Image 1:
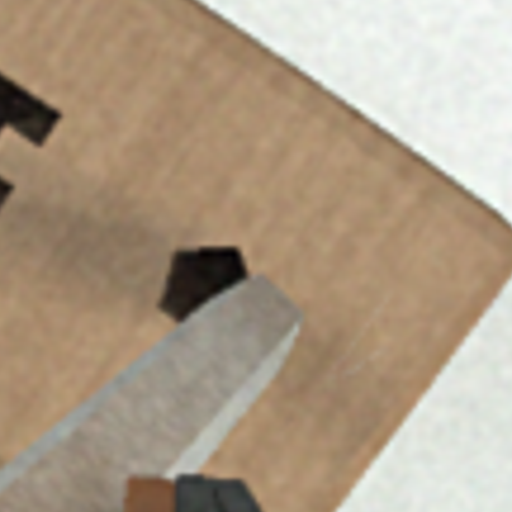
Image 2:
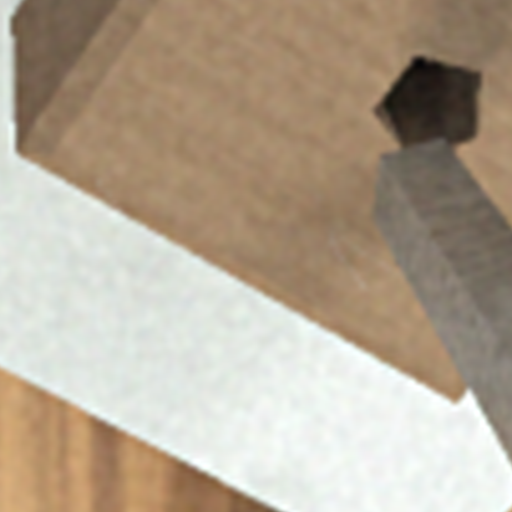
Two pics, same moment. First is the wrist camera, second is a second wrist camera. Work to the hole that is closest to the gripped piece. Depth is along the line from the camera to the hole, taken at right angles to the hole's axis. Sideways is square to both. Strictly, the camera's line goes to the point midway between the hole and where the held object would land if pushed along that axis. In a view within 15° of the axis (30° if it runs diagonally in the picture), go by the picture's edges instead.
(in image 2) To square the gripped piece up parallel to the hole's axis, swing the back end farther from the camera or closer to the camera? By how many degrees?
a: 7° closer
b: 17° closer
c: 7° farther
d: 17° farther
c

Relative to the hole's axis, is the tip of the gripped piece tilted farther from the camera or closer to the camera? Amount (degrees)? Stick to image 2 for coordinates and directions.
farther, 7°

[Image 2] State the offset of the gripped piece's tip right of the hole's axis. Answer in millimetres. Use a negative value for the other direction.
-3

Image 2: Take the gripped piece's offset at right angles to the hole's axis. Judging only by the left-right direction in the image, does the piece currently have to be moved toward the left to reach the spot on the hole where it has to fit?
No

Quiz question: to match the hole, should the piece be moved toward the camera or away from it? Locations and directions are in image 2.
Toward it

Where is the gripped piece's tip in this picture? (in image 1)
(256, 322)

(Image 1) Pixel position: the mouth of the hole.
(208, 291)

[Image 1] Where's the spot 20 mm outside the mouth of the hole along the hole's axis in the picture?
(189, 332)

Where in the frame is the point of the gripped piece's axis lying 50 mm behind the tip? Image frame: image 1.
(89, 488)

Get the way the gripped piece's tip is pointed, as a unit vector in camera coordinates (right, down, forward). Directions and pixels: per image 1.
[0.29, -0.32, 0.90]

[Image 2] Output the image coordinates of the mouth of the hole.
(431, 108)

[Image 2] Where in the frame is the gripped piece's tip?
(420, 189)

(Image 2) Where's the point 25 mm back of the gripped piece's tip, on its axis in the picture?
(504, 315)

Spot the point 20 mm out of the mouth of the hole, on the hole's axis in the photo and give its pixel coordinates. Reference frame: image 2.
(497, 228)

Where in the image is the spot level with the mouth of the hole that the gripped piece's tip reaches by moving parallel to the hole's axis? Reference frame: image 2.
(406, 160)

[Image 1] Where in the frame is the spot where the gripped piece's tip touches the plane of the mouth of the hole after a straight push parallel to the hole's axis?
(258, 312)
